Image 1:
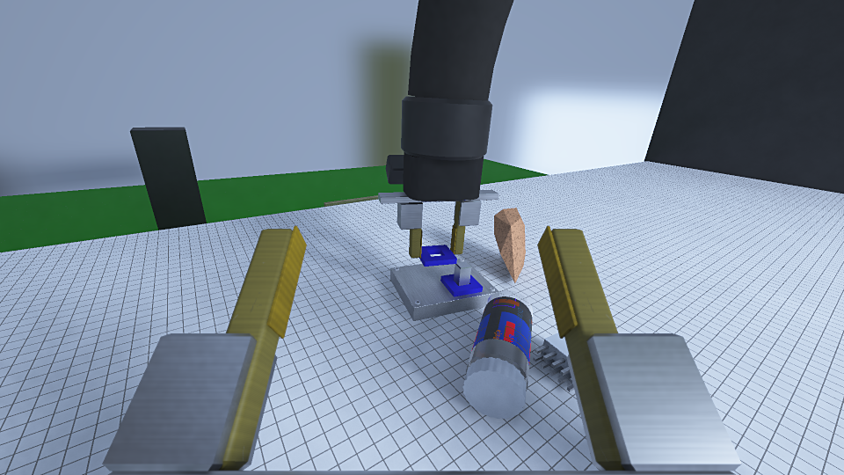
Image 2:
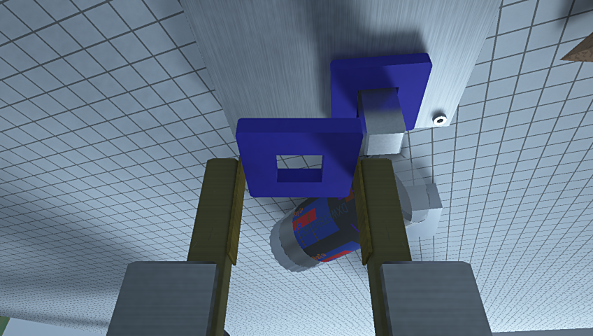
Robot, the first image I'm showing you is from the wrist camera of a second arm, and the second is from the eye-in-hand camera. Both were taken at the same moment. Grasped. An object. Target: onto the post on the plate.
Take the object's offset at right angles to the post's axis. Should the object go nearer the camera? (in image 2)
No
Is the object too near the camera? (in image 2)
Yes
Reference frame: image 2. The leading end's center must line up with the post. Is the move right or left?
right
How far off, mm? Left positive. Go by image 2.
26.3 mm
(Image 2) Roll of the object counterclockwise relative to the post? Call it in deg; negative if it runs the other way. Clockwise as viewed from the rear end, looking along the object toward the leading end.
-5
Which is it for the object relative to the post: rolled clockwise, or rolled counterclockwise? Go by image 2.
clockwise
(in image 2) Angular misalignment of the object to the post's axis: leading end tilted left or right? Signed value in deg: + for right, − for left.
0
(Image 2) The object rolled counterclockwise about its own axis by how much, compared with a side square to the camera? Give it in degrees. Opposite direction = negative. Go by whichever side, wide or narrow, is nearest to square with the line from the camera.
0
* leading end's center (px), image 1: x=435, y=257
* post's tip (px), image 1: x=463, y=264
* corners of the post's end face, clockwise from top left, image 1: x=456, y=263, x=465, y=261, x=470, y=266, x=460, y=268
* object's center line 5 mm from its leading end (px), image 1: x=435, y=252
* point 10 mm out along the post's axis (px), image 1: x=464, y=255
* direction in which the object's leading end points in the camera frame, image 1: [-0.05, 0.92, 0.40]
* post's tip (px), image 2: x=384, y=144
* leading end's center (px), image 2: x=299, y=155
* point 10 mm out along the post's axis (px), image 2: x=389, y=170
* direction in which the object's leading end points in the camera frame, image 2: [0.00, -0.82, 0.58]
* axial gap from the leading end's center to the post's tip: 8.0 mm
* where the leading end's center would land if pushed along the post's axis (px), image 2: x=299, y=134
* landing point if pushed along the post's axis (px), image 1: x=435, y=264
